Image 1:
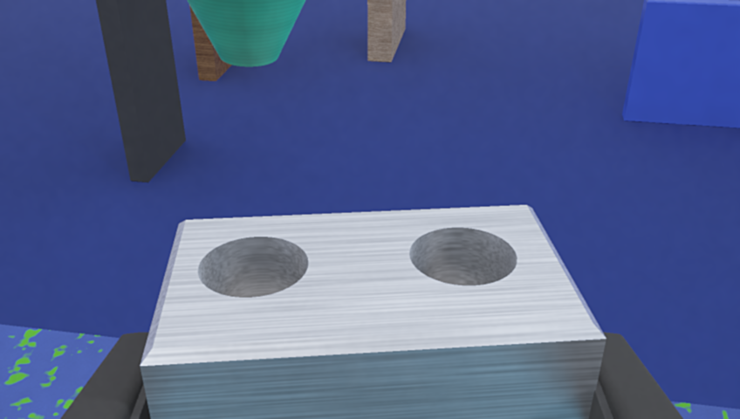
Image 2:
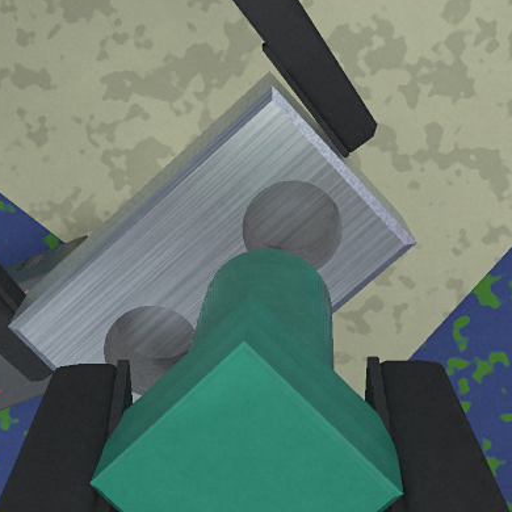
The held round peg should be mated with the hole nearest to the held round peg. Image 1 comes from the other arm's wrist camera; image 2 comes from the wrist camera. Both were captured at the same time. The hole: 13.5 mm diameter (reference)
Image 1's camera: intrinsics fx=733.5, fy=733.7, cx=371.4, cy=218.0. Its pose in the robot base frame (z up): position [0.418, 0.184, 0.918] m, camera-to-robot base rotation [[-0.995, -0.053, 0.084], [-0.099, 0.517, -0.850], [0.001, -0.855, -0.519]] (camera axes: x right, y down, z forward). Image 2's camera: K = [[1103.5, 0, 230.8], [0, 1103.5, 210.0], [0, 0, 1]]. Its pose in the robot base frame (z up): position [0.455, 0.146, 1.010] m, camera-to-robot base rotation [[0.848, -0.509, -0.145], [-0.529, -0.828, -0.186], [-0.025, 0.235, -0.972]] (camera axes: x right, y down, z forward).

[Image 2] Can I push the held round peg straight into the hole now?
No. Tilt the held round peg's tail end 4° right, pivoting on its tip. Move the held round peg 0.34 cm right and 0.15 cm to the far side. Then push it straight in.

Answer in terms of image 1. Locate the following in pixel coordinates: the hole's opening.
(253, 265)

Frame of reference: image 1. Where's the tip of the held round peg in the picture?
(249, 56)

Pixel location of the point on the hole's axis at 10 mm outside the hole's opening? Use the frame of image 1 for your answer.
(246, 193)

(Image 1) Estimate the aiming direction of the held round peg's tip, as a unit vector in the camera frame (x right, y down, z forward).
[-0.05, 0.84, 0.54]

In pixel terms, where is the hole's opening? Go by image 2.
(292, 229)

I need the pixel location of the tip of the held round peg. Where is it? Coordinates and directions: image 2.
(270, 285)

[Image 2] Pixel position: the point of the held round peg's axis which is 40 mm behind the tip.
(249, 452)

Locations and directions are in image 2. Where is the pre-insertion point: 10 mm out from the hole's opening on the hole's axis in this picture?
(295, 250)

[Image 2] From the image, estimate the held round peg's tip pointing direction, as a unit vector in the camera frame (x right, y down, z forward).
[0.08, -0.25, 0.97]

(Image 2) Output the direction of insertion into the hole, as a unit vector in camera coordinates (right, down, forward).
[0.01, -0.25, 0.97]

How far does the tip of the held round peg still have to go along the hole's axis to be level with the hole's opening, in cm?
2.72 cm

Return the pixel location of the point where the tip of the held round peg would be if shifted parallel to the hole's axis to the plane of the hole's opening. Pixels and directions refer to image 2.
(265, 221)

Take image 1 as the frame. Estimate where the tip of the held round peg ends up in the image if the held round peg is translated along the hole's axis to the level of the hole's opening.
(268, 278)

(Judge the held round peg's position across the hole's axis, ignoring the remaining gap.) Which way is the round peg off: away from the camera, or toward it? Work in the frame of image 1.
toward
